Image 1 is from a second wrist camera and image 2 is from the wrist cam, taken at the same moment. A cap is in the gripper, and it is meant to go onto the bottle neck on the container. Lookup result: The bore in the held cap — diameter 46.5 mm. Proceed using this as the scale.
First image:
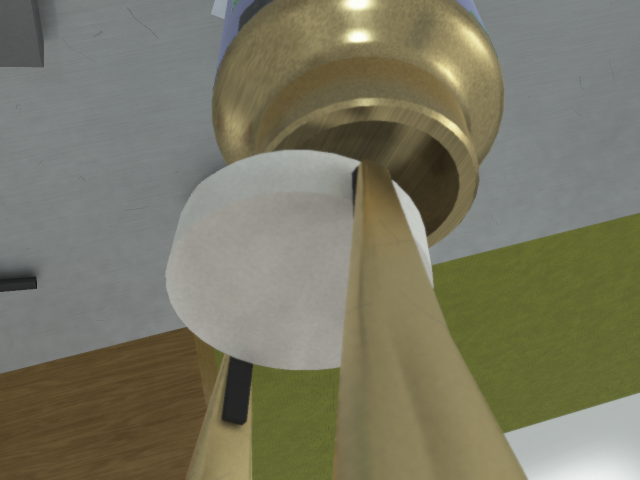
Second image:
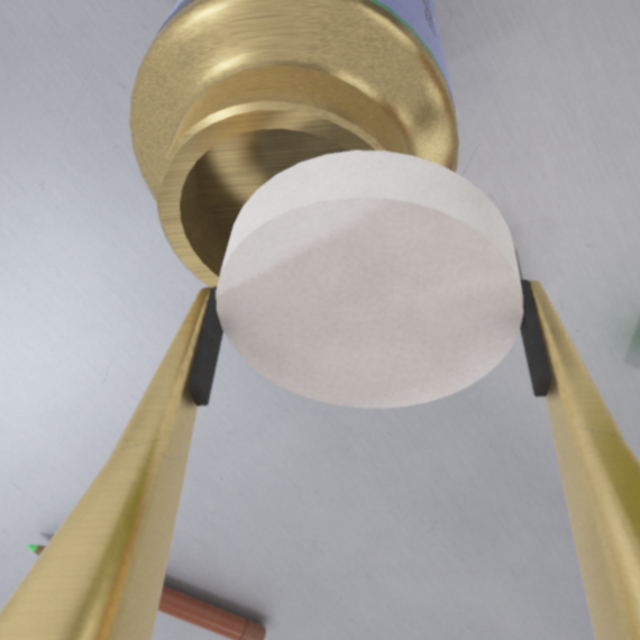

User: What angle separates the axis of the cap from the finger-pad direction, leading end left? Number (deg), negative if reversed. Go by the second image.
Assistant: -2
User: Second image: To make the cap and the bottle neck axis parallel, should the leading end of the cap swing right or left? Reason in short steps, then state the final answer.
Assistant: Leading end at [373, 272]
10 mm back along its center line: [371, 312]
If it were straight, that would be at [373, 310]
The difference has a component of 1.6 px left
At about 5.9 px/mm, that's 1.6 / 5.9 = 0.3 mm
Its rear end leans asin(0.3 / 10) = 2° that way, so its leading end points right
Final answer: left
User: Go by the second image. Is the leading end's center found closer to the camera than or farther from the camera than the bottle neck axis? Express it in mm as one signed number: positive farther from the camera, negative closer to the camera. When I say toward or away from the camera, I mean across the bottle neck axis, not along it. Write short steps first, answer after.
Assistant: The second image: leading end at [373, 272], bottle neck at [287, 225]
The first image: leading end at [301, 250], bottle neck at [366, 196]
Let g be the gap along the axis, d the offset away from the second image's camera, and s the offset to the right in the second image
s ≈ 15.8 mm
In the second image it looks 5.5 mm out along the axis: 0.59 g + 0.8 d - 0.09 s = 5.5
In the first image it looks 9.4 mm out along the axis: 0.69 g - 0.51 d + 0.52 s = 9.4
Solving: g = 5.2 mm, d = 4.8 mm
Final answer: +4.8
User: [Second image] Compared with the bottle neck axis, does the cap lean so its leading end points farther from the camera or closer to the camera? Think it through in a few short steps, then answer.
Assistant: If it were straight, the cap would be seen about 39° from end-on
It's seen about 43° from end-on
Its rear end leans 43 - 39 = 4° farther from the camera, so its leading end points closer to the camera
Final answer: closer
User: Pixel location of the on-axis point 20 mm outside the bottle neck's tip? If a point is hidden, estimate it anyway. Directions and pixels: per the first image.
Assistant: [375, 274]
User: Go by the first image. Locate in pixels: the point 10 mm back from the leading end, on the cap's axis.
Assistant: [300, 287]
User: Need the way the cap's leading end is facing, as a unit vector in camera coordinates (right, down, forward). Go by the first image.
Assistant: [0.01, -0.69, 0.72]
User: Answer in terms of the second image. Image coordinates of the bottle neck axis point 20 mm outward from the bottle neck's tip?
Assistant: [275, 300]
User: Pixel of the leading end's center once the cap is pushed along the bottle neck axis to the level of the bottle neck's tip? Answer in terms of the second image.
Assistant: [373, 254]
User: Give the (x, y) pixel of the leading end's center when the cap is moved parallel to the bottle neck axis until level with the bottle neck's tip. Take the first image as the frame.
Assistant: [301, 232]
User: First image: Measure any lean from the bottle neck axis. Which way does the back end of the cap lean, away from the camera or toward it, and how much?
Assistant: Toward the camera, 4 degrees.
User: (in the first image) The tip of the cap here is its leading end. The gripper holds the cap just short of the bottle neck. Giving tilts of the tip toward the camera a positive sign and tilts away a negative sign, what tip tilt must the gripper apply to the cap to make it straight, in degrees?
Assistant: +4°
